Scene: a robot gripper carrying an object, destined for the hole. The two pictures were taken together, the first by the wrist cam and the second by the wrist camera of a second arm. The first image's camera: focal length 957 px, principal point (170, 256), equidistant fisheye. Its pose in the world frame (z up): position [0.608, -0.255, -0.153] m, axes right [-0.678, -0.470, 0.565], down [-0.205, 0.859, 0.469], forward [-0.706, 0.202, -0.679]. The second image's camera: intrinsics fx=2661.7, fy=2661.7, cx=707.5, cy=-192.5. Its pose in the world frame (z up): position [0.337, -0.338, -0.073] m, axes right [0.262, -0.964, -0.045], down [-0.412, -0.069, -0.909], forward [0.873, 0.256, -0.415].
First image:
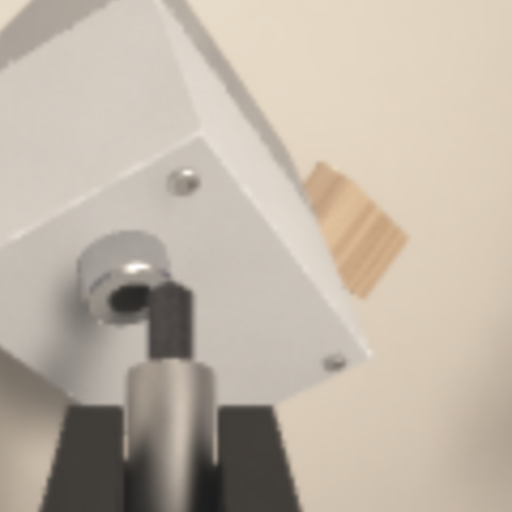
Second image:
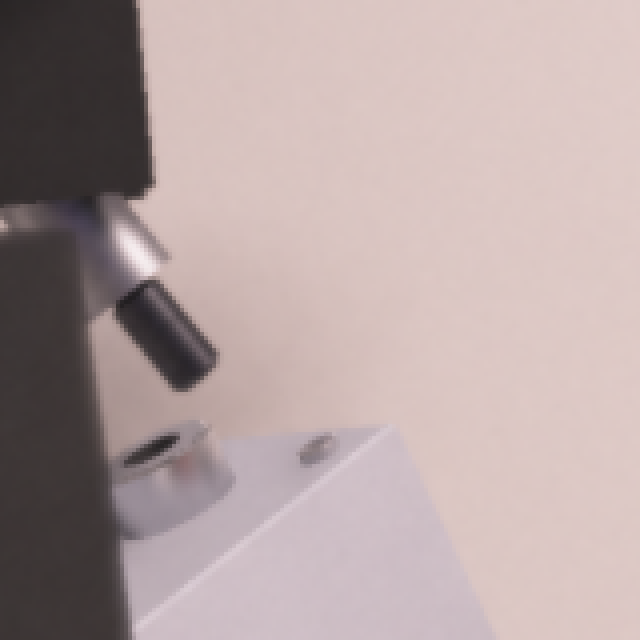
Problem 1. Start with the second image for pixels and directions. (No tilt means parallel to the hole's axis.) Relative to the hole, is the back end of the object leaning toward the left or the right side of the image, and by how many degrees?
Toward the left side, 13 degrees
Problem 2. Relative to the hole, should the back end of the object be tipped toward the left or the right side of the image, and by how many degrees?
Toward the right side, 13 degrees
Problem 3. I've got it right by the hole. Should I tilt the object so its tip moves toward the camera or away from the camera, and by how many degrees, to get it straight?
Tip away from the camera, 12°
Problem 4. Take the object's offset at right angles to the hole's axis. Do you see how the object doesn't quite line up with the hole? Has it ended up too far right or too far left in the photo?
It's ended up too far right.
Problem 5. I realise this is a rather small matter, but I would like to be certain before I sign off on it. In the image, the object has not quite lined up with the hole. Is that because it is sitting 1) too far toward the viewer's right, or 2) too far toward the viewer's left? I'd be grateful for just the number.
1
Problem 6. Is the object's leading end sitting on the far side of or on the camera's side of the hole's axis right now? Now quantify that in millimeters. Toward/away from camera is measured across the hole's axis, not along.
Camera's side, 3.7 mm
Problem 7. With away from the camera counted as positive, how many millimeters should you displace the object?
3.7 mm
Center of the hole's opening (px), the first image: (131, 298)
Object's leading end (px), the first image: (170, 289)
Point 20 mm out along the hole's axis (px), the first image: (163, 431)
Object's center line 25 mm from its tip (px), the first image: (170, 494)
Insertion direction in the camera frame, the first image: [-0.21, -0.74, 0.64]
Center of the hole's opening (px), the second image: (152, 450)
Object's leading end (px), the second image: (202, 378)
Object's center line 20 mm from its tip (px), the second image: (71, 219)
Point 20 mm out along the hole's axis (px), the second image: (64, 269)
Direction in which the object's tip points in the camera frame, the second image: [0.63, 0.77, 0.00]
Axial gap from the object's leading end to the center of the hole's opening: 5.0 mm
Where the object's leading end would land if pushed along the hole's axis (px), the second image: (223, 424)
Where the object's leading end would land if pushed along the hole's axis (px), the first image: (162, 258)
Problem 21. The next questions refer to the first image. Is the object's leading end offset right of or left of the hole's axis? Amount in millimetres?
Right, 5.0 mm
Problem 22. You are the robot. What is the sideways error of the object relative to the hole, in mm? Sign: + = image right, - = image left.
+5.0 mm
